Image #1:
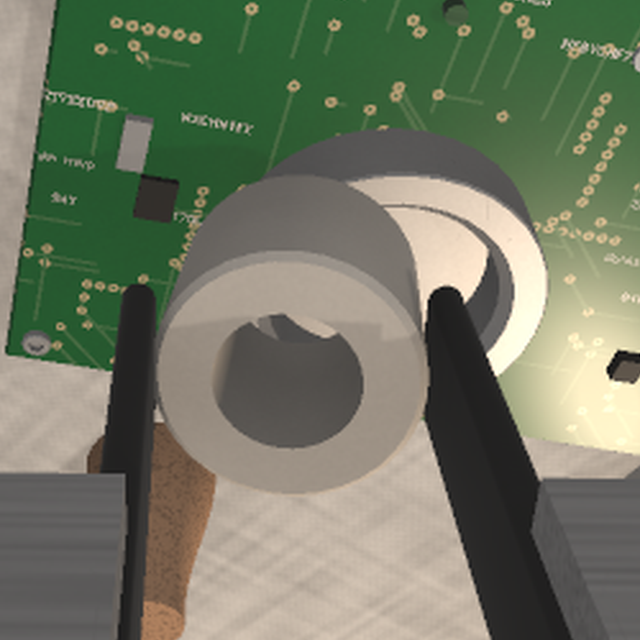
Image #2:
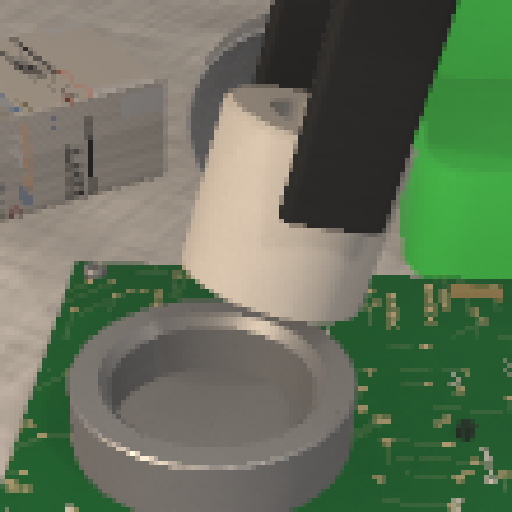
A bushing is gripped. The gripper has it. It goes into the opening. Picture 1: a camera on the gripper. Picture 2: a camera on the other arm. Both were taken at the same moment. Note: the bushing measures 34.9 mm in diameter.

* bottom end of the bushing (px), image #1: (299, 286)
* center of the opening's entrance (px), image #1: (384, 308)
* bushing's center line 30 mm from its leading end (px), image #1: (287, 380)
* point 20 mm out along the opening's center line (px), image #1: (400, 395)
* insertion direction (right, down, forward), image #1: [0.02, -0.63, 0.77]
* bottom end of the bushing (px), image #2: (271, 279)
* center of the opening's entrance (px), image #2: (211, 375)
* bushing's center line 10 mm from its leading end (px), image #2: (287, 229)
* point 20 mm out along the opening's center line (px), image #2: (212, 281)
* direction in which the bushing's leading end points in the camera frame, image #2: [-0.23, 0.81, 0.53]
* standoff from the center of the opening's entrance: 10.1 mm
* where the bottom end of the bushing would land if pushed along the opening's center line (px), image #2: (269, 324)
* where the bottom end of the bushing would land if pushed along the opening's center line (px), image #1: (294, 245)

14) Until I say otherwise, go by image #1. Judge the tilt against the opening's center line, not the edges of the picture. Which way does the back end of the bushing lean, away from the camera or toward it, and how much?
Toward the camera, 17.1 degrees.

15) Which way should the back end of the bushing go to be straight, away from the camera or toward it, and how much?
Away from the camera, 17.1 degrees.

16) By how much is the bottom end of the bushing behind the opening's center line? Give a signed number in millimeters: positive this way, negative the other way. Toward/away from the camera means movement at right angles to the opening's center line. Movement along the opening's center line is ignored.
-15.7

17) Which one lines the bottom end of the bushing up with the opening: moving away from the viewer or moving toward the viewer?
away

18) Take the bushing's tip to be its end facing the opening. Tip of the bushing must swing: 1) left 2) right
1

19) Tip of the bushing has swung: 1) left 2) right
2

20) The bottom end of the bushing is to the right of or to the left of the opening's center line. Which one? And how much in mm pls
left, 12.5 mm

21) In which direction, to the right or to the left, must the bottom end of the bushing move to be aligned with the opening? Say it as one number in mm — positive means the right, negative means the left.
12.5

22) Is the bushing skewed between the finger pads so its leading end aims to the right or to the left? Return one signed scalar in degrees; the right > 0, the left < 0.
7.5

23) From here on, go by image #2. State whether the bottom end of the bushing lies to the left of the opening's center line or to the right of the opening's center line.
right

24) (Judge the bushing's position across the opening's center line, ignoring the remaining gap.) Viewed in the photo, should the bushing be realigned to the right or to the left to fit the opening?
Left

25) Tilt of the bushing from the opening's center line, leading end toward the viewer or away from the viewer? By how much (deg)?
toward, 10.0 deg
